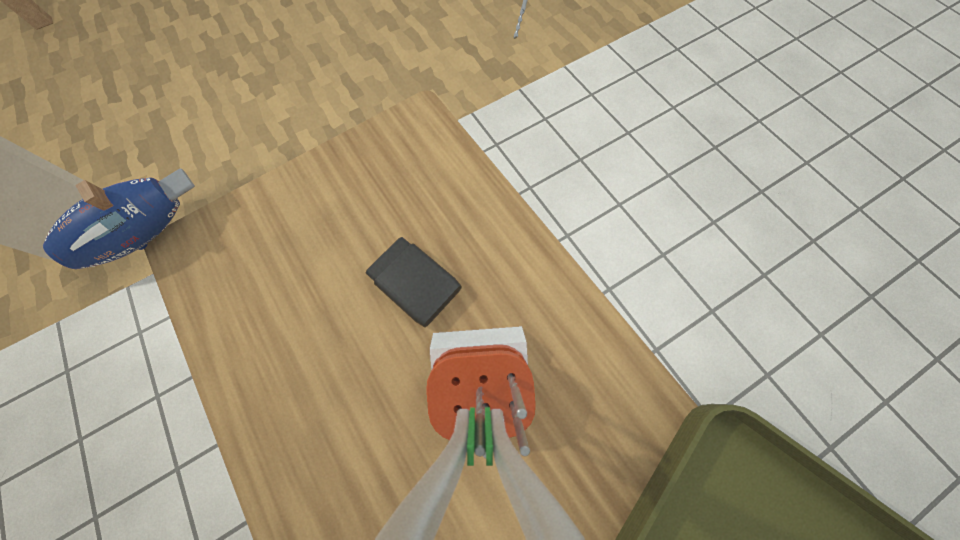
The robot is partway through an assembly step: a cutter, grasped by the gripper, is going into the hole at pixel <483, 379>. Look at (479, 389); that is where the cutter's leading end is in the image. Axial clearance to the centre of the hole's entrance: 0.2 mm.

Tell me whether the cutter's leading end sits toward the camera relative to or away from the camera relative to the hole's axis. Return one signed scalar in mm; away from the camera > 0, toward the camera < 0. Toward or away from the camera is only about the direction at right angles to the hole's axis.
5
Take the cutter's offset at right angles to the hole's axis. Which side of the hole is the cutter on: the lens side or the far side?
the far side
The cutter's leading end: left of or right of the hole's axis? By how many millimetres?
left, 2 mm
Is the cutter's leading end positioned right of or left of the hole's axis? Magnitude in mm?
left, 2 mm
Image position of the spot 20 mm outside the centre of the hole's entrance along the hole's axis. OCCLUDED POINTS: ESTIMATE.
(484, 394)
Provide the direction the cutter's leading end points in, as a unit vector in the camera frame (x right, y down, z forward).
[0.00, 0.00, 1.00]
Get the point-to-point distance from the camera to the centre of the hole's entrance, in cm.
17.4 cm
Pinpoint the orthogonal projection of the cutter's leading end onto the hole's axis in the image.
(483, 379)
